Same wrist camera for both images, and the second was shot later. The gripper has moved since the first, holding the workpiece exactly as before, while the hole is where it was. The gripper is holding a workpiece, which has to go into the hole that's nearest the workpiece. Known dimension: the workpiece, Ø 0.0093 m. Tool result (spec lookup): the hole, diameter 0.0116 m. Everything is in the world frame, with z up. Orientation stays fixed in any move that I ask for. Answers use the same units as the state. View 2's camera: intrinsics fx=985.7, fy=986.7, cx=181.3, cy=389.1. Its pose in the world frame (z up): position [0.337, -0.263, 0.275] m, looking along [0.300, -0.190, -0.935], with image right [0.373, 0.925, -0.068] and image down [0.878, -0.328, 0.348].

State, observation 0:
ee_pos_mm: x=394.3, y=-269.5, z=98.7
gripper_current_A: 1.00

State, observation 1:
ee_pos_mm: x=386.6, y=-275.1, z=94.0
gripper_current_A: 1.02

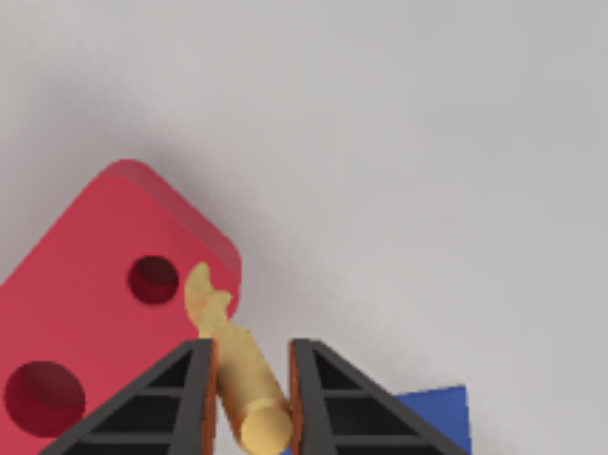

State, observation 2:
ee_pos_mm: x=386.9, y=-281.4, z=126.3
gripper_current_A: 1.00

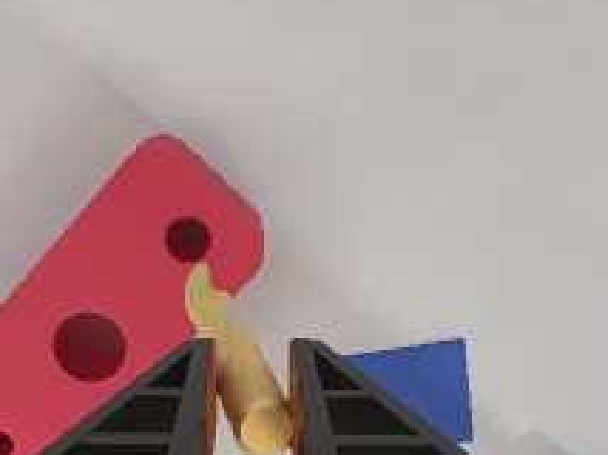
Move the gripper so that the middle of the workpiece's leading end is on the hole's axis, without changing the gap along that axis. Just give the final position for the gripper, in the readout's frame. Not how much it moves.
x=384.7, y=-286.1, z=126.3
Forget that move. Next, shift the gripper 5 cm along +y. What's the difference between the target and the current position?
x=0.0, y=50.0, z=0.0
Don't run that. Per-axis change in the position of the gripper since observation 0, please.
x=-7.4, y=-11.9, z=27.6
